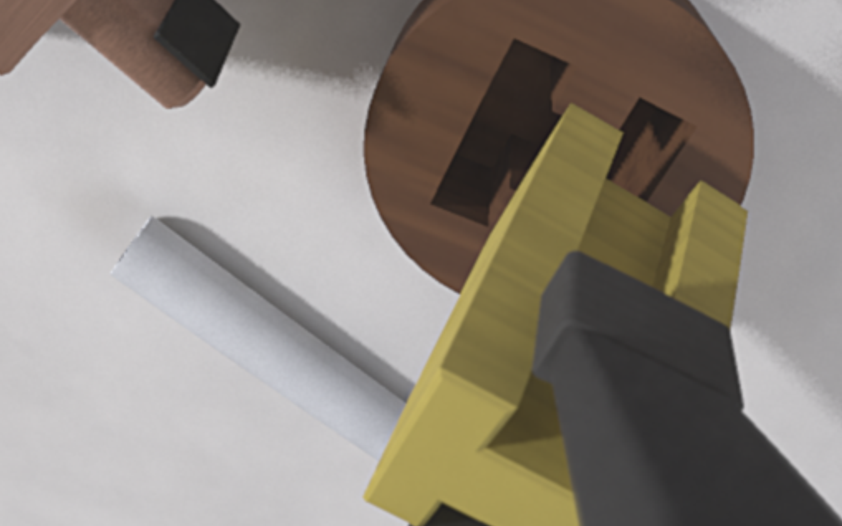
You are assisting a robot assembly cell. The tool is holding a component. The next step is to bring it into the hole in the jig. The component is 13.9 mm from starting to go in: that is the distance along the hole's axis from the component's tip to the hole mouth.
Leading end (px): x=612, y=220
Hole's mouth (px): x=560, y=163
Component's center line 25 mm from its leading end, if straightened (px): x=625, y=294
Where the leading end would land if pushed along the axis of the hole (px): x=607, y=186

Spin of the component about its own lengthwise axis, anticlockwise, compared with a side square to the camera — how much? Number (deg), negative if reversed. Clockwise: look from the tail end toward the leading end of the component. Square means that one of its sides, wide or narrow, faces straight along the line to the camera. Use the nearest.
-14.1

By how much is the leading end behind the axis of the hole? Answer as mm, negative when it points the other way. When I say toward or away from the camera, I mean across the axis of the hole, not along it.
6.6

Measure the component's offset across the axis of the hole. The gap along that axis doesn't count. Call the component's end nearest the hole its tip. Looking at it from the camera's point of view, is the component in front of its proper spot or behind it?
behind

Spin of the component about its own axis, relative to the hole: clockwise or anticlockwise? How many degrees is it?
0.1 degrees clockwise

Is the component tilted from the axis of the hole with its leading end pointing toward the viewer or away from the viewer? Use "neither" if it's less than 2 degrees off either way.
Toward

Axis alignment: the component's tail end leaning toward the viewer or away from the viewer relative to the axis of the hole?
Away
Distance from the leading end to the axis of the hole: 11.0 mm
